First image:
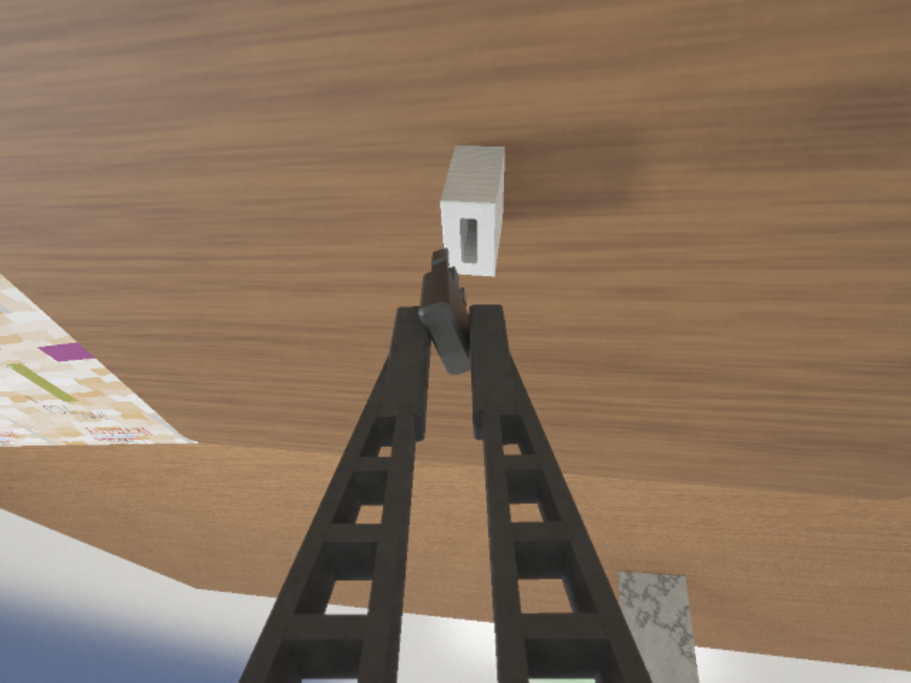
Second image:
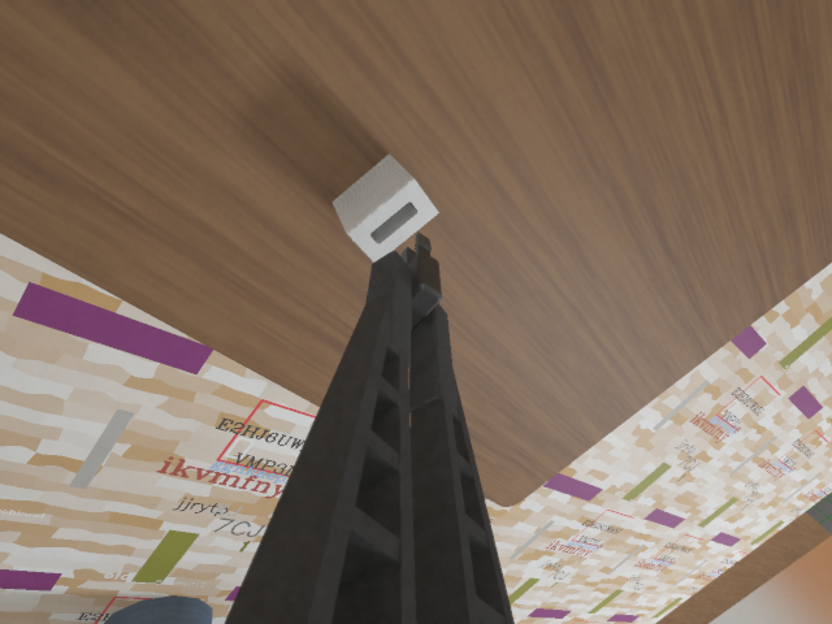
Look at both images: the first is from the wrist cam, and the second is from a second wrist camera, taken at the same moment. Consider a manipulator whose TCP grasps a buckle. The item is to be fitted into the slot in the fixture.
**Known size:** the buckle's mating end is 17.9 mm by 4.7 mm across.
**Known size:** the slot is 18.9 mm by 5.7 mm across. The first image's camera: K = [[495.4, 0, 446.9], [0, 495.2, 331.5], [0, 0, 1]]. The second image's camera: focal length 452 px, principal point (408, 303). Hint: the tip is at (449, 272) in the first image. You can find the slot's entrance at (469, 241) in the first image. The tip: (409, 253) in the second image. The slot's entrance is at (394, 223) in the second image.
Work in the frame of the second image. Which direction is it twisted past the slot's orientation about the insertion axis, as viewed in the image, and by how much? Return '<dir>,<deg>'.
counterclockwise,19
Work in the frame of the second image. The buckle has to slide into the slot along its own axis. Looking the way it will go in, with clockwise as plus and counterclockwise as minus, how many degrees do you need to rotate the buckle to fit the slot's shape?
+19°
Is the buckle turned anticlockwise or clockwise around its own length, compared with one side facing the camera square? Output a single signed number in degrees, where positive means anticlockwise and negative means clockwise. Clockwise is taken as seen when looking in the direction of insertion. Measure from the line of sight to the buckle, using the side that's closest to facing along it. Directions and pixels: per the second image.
-35
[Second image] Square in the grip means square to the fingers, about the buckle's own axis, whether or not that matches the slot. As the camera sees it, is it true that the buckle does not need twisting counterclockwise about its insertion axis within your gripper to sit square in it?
Yes
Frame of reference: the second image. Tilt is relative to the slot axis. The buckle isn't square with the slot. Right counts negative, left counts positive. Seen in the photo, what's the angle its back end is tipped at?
18°
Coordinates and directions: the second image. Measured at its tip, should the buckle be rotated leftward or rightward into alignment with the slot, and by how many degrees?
Leftward, 18°
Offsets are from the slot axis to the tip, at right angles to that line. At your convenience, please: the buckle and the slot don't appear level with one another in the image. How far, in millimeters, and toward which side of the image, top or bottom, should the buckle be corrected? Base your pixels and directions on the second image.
Toward the top, 4 mm
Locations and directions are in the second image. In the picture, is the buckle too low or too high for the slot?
It's too low in the picture.
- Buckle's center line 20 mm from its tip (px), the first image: (448, 307)
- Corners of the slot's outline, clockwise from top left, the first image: (459, 217), (477, 218), (478, 264), (461, 262)
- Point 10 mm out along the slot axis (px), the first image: (464, 262)
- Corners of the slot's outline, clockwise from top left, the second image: (369, 234), (410, 200), (418, 212), (378, 245)
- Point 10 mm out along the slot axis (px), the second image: (401, 234)
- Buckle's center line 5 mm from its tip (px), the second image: (409, 260)
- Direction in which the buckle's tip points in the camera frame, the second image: [0.01, -0.57, 0.82]
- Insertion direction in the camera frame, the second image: [-0.29, -0.52, 0.80]
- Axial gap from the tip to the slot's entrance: 17 mm
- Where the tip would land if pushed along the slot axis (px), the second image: (396, 233)
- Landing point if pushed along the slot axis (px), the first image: (457, 237)
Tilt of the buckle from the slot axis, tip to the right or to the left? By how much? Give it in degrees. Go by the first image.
6° left
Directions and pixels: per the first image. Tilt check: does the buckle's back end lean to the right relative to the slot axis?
Yes
